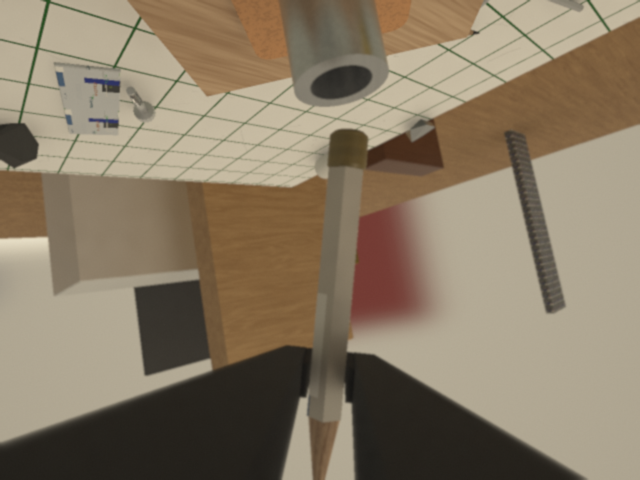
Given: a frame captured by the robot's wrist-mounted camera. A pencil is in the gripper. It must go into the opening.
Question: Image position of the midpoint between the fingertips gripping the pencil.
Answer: x=328, y=364
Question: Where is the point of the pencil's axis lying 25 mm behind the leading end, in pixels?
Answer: x=341, y=224
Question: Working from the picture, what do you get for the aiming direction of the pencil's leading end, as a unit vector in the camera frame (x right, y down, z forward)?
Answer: [0.09, -1.00, 0.00]
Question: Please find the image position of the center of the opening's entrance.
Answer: x=341, y=83
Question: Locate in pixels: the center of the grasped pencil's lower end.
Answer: x=349, y=133
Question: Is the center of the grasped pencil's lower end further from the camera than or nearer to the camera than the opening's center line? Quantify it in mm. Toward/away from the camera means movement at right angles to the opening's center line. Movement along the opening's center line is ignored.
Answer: further, 4 mm
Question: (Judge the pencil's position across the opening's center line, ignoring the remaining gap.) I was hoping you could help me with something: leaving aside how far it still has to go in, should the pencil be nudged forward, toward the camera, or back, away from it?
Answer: forward
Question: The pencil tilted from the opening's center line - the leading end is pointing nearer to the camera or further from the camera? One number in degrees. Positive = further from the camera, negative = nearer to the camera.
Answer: -4
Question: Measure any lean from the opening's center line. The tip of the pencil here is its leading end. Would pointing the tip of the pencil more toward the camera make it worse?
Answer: Yes
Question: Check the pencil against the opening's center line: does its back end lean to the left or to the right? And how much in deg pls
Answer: left, 16 degrees
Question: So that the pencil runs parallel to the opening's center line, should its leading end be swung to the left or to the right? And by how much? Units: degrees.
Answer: left, 16 degrees
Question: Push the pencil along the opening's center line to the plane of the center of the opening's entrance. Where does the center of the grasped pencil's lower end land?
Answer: x=341, y=91
